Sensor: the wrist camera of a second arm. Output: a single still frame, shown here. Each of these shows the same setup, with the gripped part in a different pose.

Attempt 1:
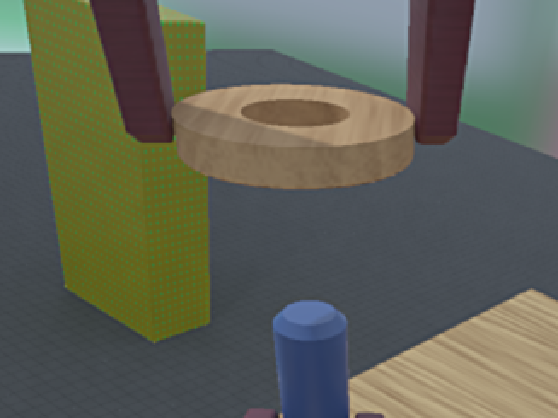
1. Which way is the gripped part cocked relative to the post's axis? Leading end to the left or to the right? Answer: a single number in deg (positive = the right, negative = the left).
0

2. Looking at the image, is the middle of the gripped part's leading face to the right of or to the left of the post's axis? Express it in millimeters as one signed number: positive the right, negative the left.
0.0

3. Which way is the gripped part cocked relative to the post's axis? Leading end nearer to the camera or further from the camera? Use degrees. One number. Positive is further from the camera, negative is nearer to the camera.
0

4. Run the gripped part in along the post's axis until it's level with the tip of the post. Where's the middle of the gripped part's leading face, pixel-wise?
[309, 312]

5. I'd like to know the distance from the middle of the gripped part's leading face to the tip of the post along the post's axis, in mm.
28.2 mm

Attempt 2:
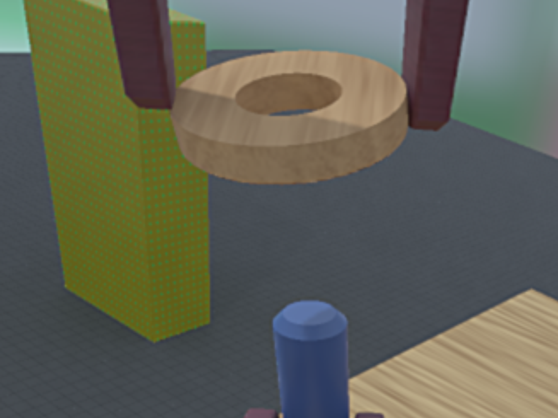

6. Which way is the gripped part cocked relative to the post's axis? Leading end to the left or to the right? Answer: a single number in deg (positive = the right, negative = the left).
+5

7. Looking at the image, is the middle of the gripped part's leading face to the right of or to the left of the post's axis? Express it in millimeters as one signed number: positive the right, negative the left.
-0.3

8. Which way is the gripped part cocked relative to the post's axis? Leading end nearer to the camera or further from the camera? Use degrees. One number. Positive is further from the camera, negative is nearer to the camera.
+8

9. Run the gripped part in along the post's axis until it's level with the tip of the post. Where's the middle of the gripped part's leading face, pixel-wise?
[307, 302]

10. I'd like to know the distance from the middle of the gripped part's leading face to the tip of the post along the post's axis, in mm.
30.1 mm

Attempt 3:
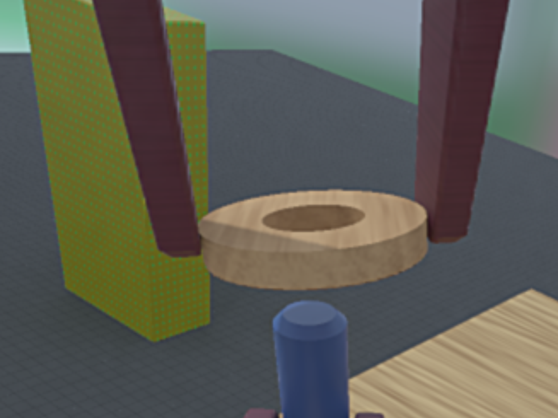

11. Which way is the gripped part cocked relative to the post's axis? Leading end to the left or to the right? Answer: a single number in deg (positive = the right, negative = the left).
+3

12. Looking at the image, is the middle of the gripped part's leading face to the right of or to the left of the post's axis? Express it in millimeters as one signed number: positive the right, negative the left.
+2.1

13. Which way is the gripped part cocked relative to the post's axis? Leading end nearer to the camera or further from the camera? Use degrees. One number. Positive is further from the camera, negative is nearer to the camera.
-6

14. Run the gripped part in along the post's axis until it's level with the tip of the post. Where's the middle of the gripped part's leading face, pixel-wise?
[322, 327]

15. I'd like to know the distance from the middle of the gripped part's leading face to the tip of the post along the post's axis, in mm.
13.9 mm

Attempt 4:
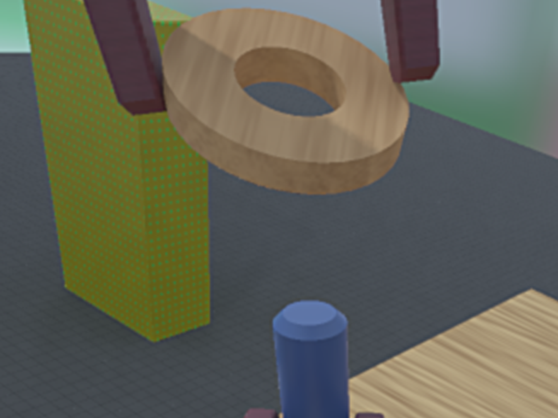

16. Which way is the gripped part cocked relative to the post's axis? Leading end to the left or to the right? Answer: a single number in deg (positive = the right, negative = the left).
-9

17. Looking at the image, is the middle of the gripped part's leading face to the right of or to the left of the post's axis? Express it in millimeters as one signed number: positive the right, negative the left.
-1.3

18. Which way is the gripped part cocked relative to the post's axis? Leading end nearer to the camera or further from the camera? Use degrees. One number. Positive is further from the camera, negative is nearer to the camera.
+21

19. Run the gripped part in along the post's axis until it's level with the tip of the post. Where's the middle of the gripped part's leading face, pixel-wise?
[302, 305]

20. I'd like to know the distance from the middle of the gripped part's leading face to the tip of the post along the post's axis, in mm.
32.8 mm

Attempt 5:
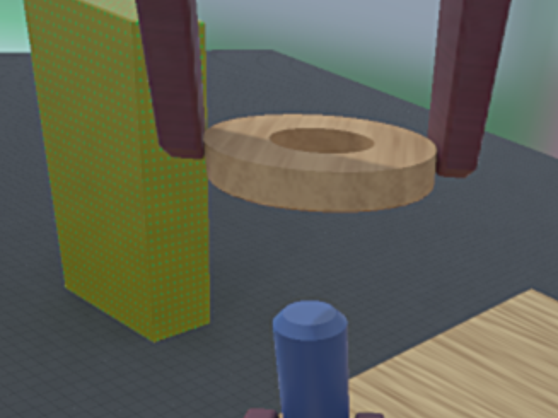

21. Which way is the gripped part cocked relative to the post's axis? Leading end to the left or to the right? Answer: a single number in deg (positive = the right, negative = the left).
-2

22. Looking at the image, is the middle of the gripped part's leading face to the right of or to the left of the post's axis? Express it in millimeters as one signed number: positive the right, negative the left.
+3.7

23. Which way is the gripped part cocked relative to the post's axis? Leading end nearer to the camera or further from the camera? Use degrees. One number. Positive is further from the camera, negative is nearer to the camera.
-2

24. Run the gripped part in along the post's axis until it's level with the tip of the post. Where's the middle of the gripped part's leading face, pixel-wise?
[329, 310]

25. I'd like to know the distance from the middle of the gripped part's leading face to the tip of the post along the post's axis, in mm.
24.0 mm

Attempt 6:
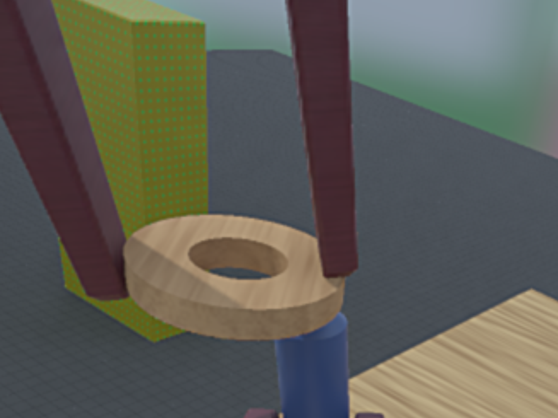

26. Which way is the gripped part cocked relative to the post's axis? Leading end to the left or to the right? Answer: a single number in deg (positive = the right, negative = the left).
-7

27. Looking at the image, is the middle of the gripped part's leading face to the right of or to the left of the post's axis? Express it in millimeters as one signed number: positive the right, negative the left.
-12.1

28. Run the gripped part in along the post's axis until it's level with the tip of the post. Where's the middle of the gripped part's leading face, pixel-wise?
[242, 314]

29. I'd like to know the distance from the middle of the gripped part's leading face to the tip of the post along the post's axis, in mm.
5.0 mm
